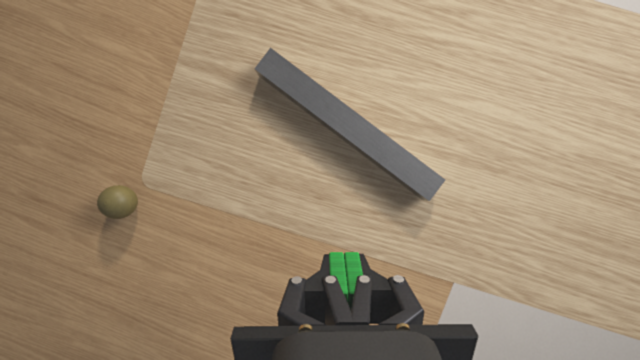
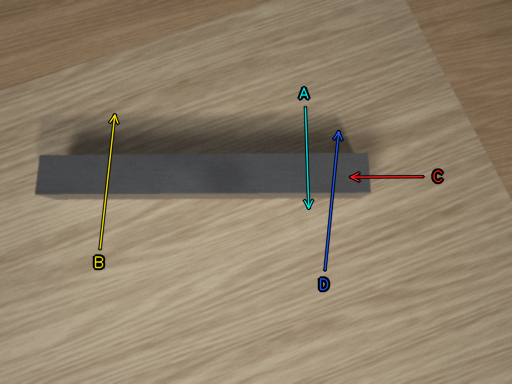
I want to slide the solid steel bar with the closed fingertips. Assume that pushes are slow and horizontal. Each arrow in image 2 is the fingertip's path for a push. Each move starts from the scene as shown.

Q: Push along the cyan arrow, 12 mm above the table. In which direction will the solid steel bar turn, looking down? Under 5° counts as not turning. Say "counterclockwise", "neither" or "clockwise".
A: clockwise

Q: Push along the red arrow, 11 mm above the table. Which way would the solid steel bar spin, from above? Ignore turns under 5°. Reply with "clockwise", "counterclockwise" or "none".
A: none
